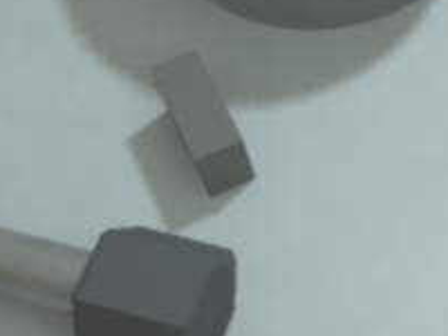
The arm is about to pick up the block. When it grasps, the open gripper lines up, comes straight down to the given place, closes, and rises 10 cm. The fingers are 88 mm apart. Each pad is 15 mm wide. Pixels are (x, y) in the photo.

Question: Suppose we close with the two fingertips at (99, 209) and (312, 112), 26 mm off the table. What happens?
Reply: It's held firmly, and lifts cleanly.
